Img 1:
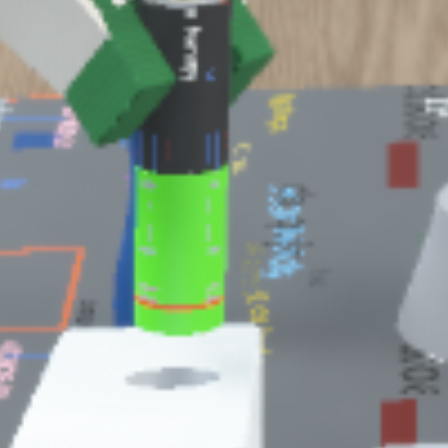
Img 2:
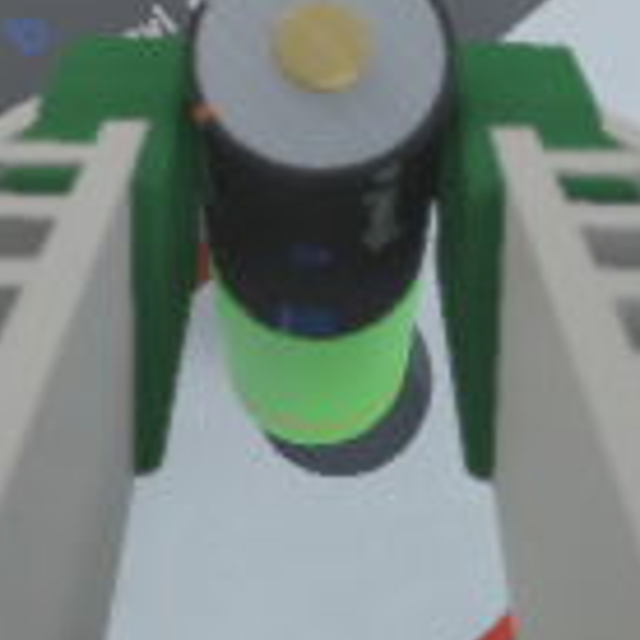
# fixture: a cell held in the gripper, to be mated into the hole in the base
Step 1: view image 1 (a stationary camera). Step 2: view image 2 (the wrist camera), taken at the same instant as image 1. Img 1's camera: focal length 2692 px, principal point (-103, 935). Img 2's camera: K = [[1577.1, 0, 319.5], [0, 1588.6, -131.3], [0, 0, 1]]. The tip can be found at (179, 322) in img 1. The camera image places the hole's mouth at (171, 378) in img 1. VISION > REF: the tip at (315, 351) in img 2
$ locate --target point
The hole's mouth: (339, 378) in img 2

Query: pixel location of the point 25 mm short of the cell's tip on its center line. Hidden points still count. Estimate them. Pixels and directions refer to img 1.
(181, 201)
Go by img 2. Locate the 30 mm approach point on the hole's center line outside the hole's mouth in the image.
(323, 315)
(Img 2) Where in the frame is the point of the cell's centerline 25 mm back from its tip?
(317, 263)
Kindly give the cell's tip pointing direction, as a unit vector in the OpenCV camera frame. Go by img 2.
[-0.01, 0.56, 0.83]
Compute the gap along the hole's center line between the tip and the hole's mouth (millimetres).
11.2
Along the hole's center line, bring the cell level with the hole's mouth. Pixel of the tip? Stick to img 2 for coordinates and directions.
(322, 372)
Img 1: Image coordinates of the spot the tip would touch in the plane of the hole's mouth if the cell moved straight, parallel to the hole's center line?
(179, 376)
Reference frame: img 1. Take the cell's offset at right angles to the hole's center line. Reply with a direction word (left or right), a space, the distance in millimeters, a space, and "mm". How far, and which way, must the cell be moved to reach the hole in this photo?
left 1.7 mm
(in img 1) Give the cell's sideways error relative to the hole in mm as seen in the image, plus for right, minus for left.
+1.7 mm
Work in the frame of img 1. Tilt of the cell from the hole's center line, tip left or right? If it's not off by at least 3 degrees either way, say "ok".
ok
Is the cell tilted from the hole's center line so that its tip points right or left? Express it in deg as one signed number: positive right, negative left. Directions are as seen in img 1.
-2
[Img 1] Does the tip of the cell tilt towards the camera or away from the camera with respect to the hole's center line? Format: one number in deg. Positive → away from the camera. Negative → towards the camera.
7
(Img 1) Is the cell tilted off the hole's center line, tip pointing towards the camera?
no
